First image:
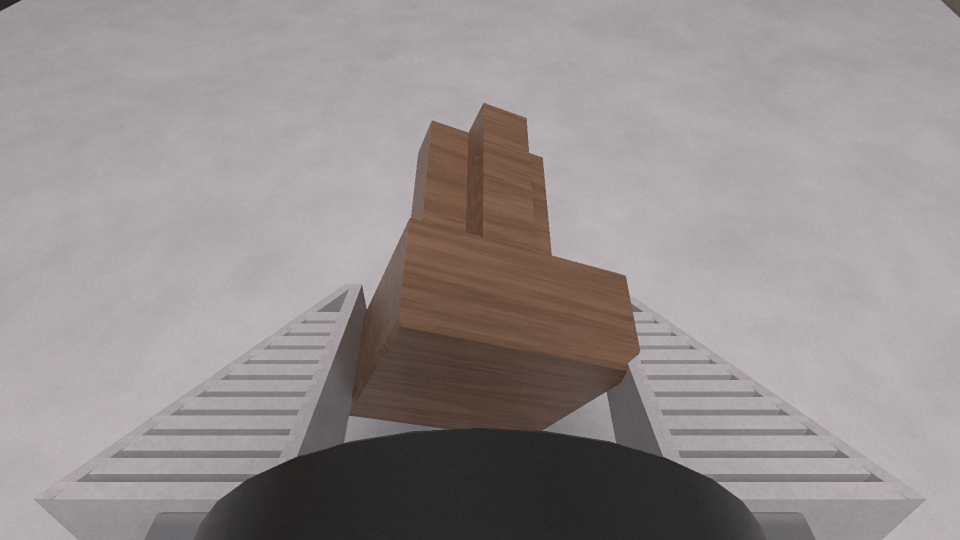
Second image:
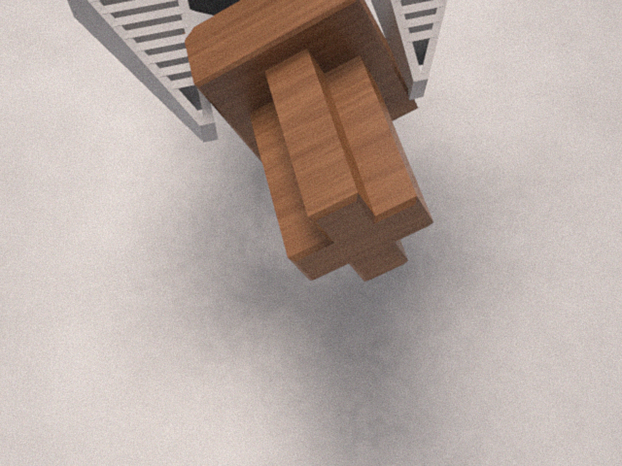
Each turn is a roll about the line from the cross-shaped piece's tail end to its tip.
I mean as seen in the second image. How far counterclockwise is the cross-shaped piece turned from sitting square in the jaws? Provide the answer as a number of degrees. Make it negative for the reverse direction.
23
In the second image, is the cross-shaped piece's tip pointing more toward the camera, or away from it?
Toward
